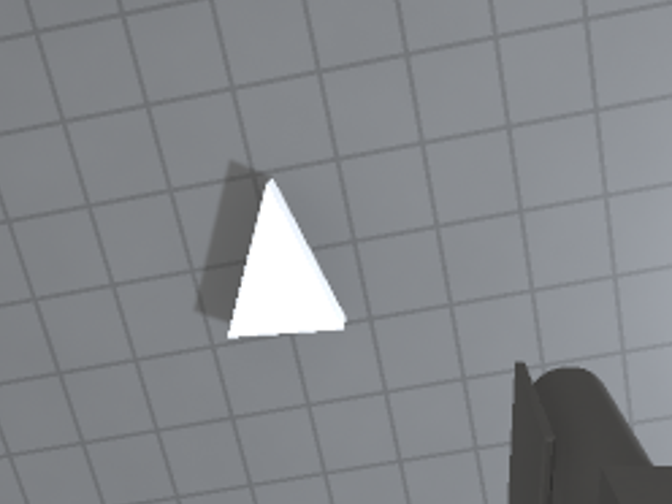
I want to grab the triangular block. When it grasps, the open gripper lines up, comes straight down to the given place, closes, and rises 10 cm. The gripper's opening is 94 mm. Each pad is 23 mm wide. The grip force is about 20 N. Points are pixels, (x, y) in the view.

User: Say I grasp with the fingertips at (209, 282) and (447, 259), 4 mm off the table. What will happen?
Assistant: It's held firmly, and lifts cleanly.
